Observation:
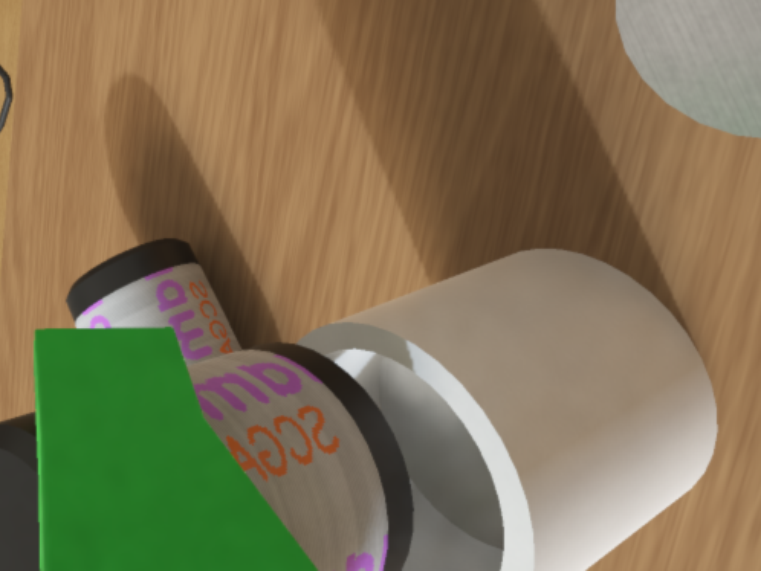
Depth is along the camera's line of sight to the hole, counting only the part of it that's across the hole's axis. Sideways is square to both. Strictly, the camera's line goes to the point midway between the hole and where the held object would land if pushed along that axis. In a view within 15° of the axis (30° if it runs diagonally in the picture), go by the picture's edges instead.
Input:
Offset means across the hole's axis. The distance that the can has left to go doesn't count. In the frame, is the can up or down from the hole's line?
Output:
It's up from the line in the frame.
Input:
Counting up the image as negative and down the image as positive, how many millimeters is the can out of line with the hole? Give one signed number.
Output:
-6.0 mm
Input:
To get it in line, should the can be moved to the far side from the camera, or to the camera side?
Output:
To the camera side, 3.8 mm.
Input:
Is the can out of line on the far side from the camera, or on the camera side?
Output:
On the far side from the camera, 3.8 mm.
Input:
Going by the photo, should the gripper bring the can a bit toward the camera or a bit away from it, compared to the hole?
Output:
A bit toward the camera, 3.8 mm.
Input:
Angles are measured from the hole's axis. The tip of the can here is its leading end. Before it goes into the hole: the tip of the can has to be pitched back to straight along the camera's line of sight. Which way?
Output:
Toward the lens
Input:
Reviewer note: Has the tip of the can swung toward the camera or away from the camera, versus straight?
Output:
The tip has swung 8.1° away from the camera.
